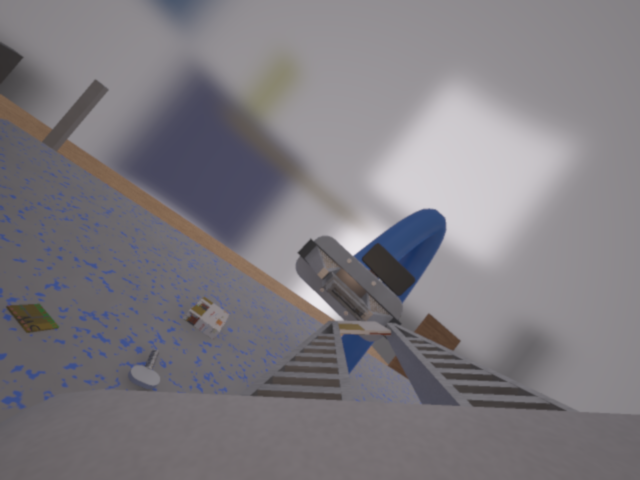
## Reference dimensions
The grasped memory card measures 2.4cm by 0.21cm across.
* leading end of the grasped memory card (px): (354, 322)
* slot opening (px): (348, 303)
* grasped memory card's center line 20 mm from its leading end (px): (360, 328)
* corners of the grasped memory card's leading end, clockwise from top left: (333, 320), (375, 321), (375, 325), (333, 324)
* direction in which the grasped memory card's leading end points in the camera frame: [-0.03, 0.15, 0.99]
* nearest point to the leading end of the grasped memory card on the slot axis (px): (348, 304)
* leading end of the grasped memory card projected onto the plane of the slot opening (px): (354, 321)
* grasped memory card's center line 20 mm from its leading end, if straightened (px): (359, 333)

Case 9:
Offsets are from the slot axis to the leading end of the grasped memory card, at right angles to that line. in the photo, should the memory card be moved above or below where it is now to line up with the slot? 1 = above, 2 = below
1

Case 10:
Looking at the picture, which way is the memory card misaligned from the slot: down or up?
Down

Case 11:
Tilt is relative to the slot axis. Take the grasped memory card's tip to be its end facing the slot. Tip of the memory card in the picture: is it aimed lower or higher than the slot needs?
lower

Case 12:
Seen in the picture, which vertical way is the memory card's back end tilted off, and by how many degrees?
Up, 8°

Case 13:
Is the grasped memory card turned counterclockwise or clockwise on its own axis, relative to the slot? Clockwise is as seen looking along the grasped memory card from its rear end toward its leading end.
counterclockwise

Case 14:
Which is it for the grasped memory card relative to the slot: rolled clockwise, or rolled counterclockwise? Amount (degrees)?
41 deg counterclockwise

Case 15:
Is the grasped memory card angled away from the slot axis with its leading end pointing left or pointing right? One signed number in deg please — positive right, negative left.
-2
